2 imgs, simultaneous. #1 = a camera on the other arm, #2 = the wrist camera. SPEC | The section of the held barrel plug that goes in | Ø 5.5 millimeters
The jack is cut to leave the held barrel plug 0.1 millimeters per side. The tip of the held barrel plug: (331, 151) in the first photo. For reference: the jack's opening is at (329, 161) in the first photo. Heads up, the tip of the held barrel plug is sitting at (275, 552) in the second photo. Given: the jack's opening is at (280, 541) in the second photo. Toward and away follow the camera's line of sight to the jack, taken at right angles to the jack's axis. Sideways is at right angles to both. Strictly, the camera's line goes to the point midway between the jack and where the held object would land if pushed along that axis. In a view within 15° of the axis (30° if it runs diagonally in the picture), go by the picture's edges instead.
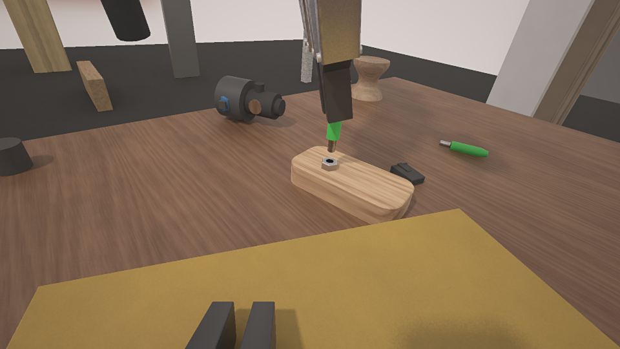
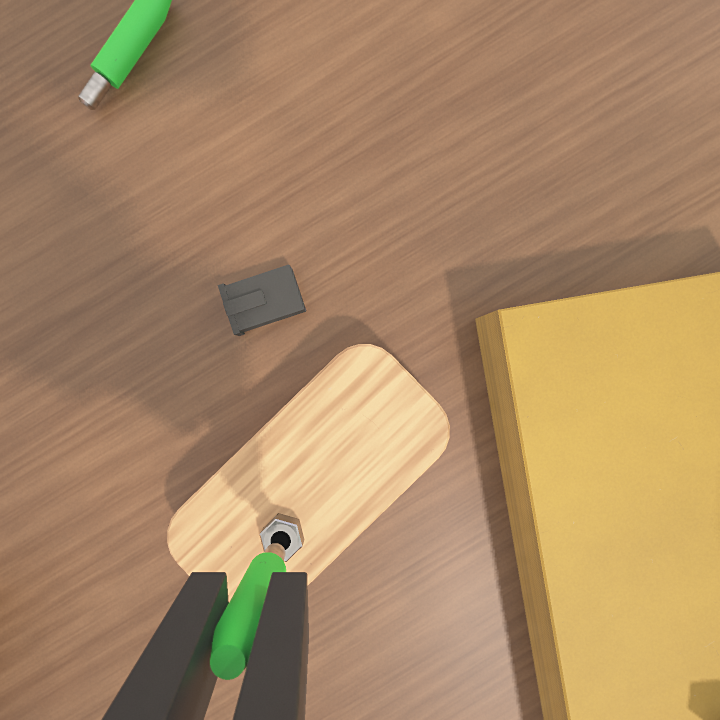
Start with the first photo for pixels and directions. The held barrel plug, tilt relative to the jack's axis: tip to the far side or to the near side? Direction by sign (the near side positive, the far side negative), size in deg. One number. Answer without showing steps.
0
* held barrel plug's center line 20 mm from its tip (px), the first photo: (334, 125)
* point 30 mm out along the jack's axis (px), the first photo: (334, 122)
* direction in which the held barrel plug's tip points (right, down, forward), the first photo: [-0.08, 0.84, 0.54]
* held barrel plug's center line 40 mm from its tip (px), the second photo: (235, 644)
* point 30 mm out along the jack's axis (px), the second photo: (257, 594)
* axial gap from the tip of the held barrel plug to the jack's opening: 7.8 mm
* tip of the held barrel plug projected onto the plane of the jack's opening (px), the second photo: (280, 541)
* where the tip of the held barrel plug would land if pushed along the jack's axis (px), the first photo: (329, 161)
